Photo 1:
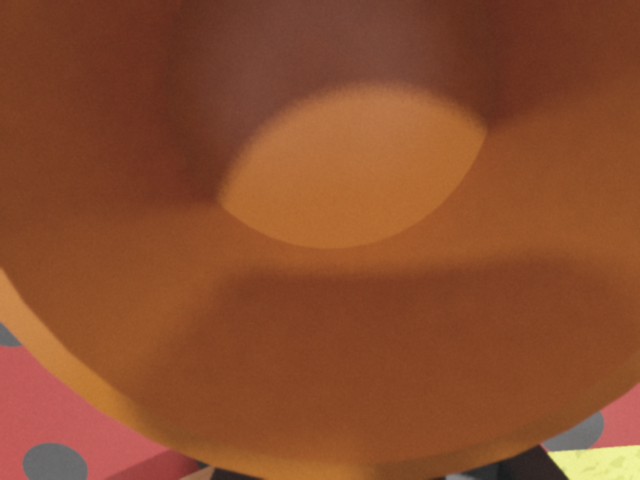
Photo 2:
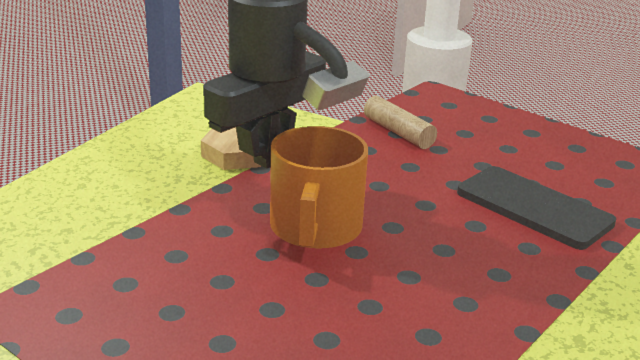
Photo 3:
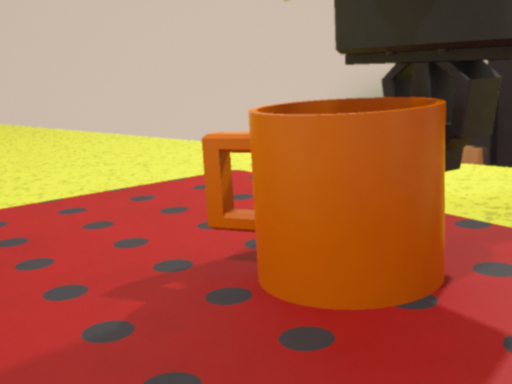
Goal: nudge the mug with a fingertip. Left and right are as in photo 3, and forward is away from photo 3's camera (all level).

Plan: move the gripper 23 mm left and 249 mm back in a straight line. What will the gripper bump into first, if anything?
The mug
